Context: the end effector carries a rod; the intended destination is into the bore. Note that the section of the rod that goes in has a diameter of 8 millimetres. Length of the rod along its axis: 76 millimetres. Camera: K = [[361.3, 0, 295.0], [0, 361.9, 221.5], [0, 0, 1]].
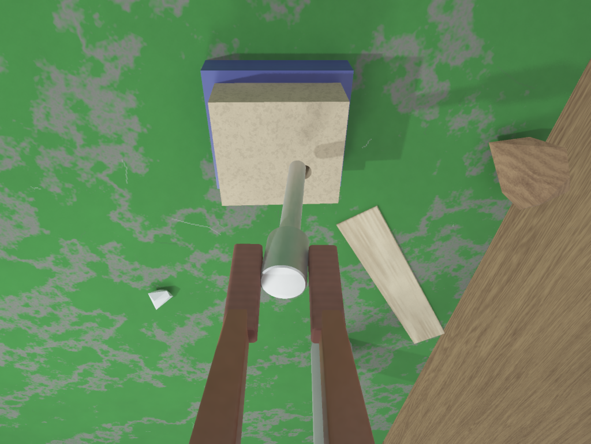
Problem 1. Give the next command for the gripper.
Swing the rod's back end 7.0 degrees right and 2.5 degrees away from the camera, pivoting on its tip. Shift the rod 2.5 mm right and 10.9 mm away from the camera. Then guide it straight in.
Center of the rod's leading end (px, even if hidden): [297, 166]
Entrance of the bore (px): [303, 172]
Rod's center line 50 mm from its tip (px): [289, 232]
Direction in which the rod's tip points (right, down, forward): [0.07, -0.61, 0.79]
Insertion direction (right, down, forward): [-0.06, -0.63, 0.78]
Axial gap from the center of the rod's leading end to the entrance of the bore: 12.1 mm
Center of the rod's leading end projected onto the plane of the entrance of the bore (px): [296, 154]
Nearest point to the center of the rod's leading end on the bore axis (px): [305, 184]
